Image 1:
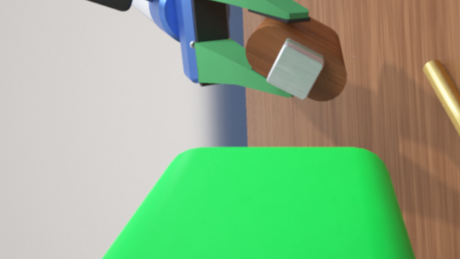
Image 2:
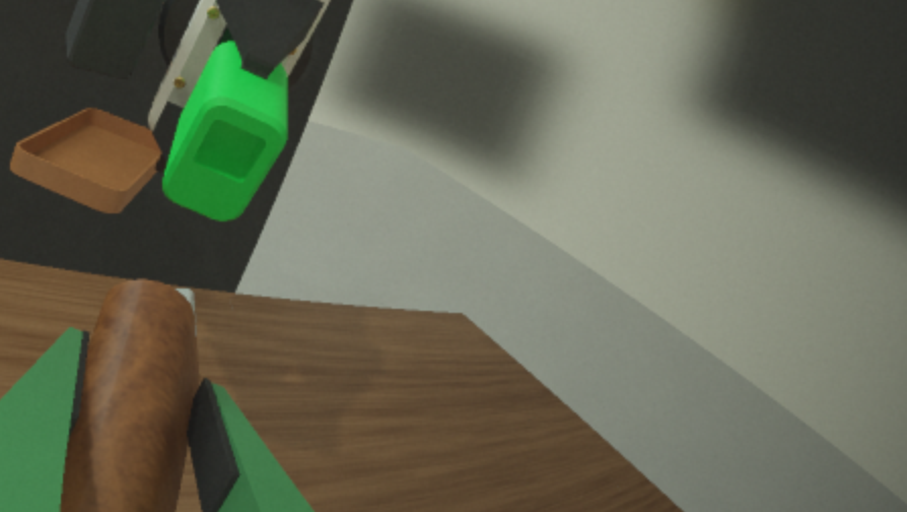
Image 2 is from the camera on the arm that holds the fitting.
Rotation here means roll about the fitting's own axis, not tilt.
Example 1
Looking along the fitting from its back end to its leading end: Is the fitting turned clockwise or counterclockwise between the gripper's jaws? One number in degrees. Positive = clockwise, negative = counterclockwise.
-28
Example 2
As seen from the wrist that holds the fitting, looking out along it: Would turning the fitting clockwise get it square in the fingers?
yes
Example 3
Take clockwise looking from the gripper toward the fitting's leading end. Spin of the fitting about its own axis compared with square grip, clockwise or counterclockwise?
counterclockwise
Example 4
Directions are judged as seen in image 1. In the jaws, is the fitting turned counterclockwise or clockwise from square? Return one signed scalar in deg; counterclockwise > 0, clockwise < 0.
-28
